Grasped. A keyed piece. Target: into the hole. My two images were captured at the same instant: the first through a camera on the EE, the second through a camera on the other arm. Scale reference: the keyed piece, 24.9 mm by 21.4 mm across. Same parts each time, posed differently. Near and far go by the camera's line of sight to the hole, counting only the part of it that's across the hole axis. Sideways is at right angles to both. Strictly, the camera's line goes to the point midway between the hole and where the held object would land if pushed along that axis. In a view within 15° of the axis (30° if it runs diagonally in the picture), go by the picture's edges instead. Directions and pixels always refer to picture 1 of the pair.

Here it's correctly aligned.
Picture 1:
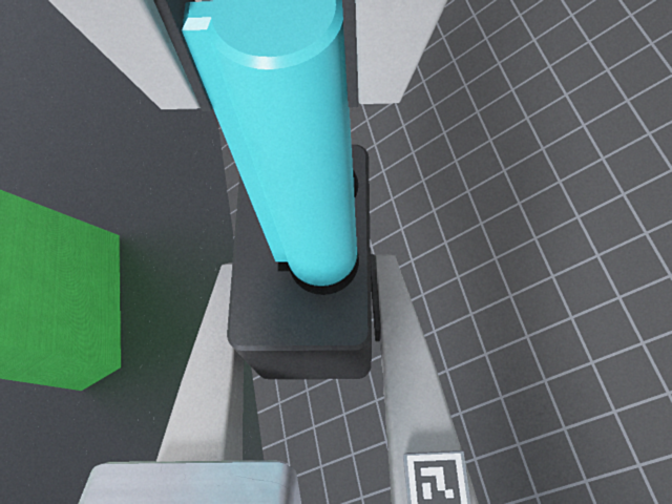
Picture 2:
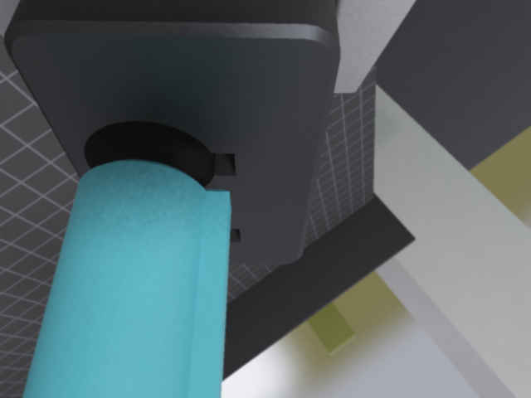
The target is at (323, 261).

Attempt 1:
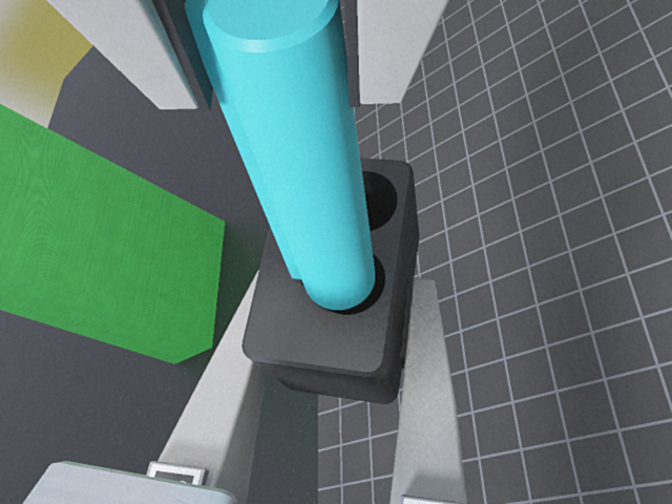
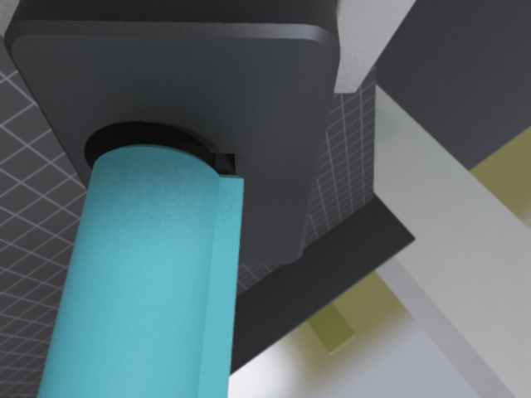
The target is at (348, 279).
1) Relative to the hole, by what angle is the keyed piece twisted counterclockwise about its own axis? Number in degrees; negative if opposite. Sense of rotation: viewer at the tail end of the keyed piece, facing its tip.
-2

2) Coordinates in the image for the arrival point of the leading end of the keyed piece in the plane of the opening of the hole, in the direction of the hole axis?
(341, 282)

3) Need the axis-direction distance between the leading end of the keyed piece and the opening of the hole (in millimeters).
3.1 mm

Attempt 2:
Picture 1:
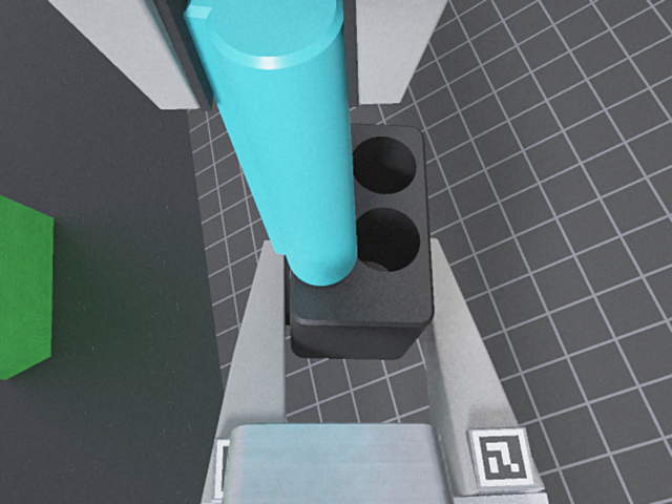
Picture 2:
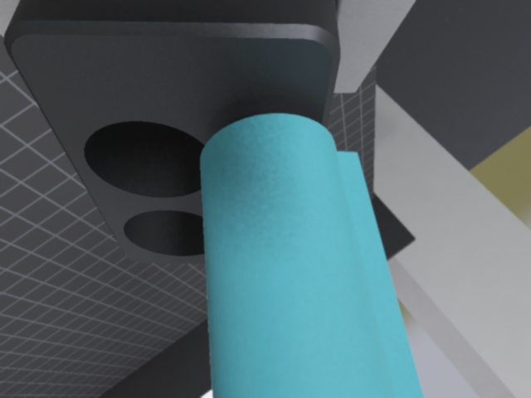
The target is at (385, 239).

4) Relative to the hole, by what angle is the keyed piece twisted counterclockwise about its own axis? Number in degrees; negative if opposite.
-11

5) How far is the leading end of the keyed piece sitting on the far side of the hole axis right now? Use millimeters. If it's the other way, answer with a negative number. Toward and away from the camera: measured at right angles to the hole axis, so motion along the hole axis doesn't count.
-11.4

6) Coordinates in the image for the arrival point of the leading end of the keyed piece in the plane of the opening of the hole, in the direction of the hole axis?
(322, 257)

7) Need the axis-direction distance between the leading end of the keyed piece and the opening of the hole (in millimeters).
2.7 mm

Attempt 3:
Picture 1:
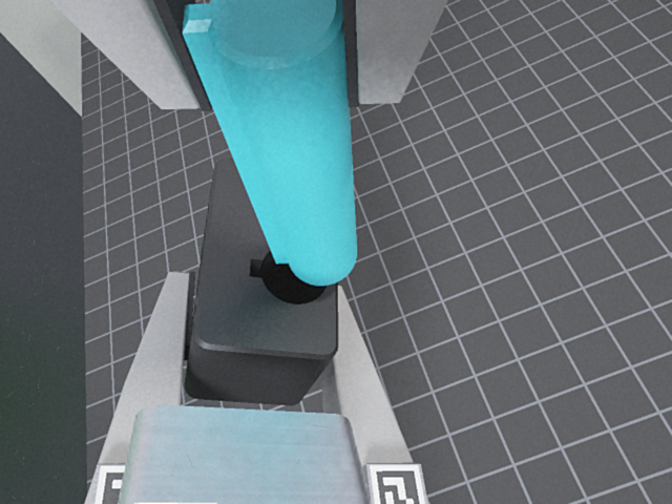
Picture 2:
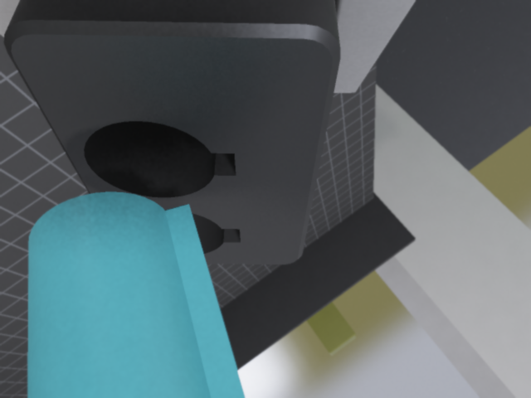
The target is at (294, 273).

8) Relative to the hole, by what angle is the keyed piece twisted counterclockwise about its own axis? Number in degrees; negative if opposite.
2

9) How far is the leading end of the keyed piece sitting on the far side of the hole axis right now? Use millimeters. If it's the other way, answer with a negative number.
2.1

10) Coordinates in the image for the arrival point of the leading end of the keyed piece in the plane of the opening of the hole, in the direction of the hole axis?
(312, 275)

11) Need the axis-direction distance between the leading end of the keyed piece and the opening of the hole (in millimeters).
13.9 mm

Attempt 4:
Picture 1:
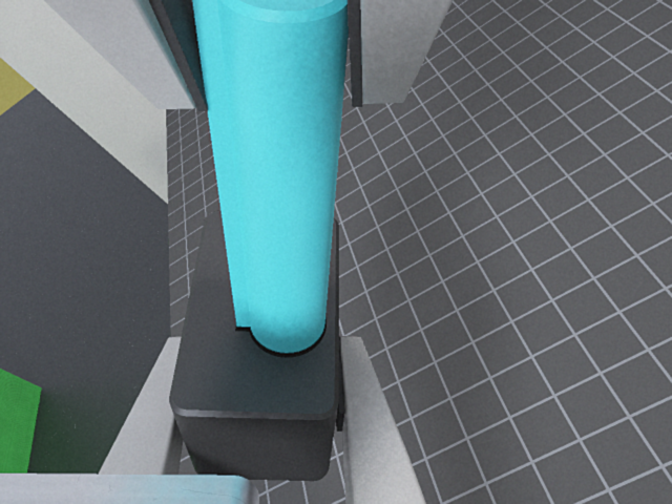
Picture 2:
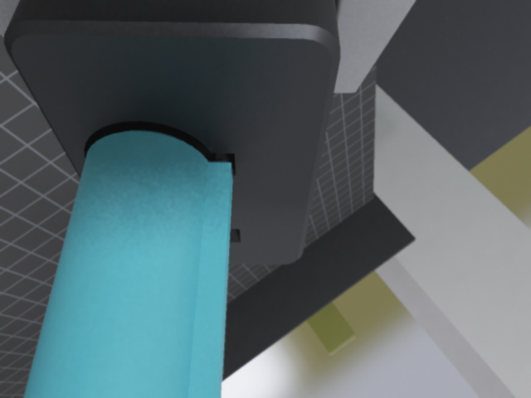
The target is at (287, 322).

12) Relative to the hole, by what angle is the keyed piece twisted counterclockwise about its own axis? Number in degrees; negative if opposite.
0

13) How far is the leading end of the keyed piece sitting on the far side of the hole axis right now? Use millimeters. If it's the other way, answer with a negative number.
0.3

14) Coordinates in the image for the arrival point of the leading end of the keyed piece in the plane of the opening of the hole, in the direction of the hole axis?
(287, 322)

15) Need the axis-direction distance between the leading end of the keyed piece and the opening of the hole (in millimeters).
0.2 mm
